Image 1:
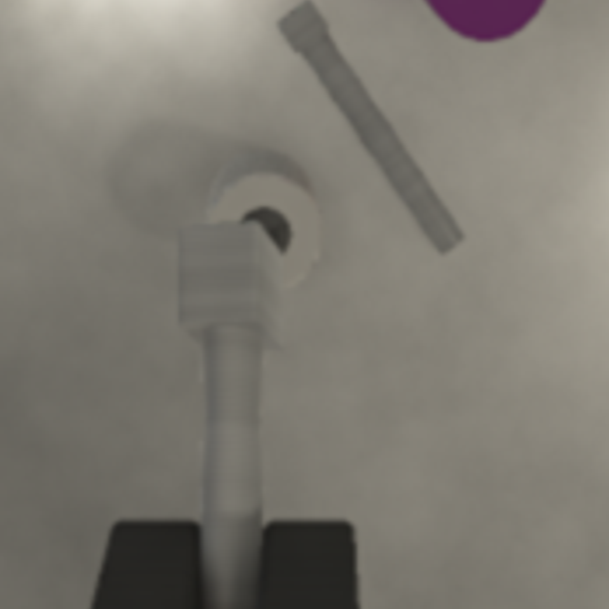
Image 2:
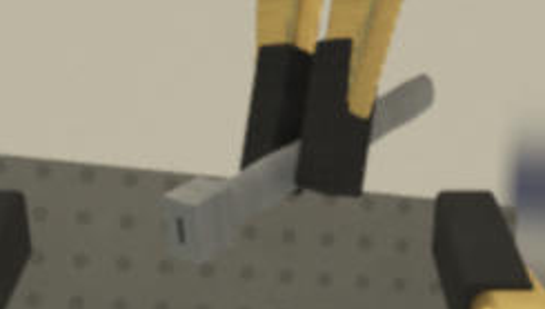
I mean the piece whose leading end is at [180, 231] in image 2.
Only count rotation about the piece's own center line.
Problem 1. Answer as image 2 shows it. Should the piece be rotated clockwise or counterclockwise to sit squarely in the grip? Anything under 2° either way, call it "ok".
Counterclockwise
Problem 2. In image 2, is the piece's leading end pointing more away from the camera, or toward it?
Toward
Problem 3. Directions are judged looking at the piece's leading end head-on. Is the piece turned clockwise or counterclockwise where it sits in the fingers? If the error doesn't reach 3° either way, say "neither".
Clockwise
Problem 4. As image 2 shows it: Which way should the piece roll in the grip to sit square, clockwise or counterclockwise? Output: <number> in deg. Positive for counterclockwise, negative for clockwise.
11
